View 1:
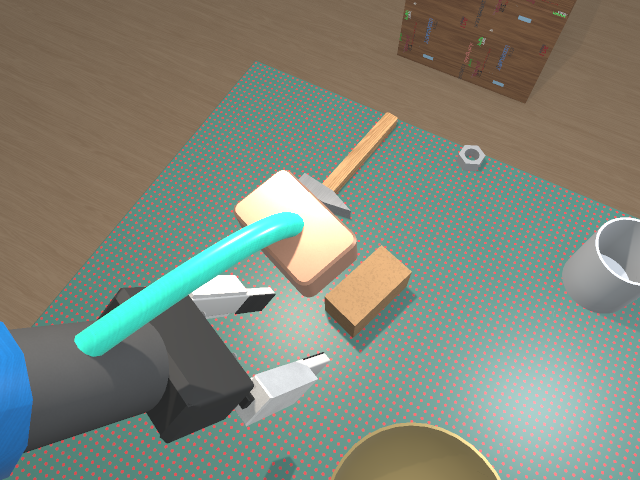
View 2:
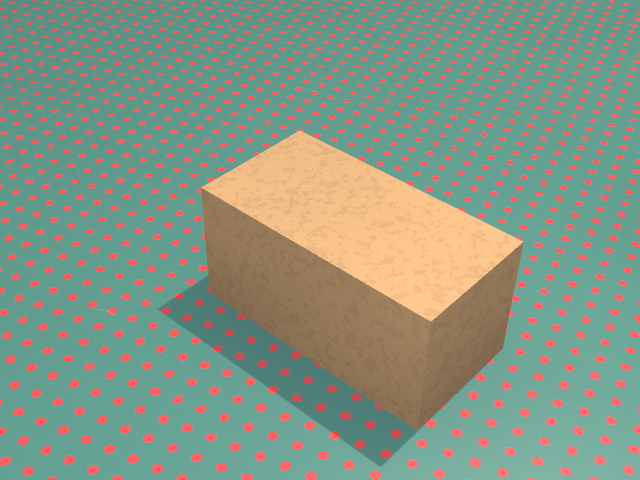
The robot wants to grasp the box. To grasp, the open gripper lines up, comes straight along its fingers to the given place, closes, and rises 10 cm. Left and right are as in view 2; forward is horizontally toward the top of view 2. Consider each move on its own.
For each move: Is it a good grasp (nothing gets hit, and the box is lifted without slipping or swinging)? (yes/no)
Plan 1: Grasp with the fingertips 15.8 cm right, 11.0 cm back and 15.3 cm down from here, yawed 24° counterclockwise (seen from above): no
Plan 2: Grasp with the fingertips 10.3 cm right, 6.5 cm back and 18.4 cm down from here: yes
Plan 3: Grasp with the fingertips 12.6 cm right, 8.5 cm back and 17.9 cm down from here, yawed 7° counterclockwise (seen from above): yes
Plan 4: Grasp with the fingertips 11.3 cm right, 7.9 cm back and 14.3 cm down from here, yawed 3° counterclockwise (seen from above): no
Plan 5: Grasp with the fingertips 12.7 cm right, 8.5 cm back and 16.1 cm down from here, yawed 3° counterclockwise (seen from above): yes
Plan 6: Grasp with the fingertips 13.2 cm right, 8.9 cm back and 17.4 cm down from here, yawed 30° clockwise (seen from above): no
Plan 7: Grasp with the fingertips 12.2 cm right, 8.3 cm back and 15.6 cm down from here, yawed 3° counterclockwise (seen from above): yes
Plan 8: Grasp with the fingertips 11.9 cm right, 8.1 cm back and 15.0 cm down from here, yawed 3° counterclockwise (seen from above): yes
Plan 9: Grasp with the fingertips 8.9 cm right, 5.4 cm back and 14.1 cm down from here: no
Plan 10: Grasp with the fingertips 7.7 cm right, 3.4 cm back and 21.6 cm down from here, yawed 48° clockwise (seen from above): no
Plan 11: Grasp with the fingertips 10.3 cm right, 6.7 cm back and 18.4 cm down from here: yes
